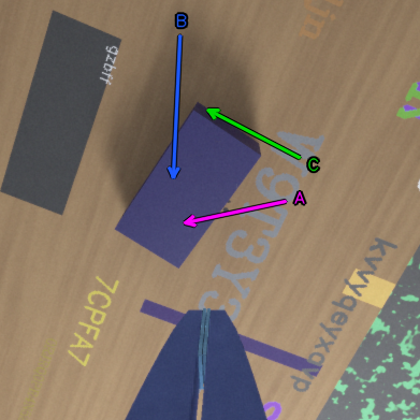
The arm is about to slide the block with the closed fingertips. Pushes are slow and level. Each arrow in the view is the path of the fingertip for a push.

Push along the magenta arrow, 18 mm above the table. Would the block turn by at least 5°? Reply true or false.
true
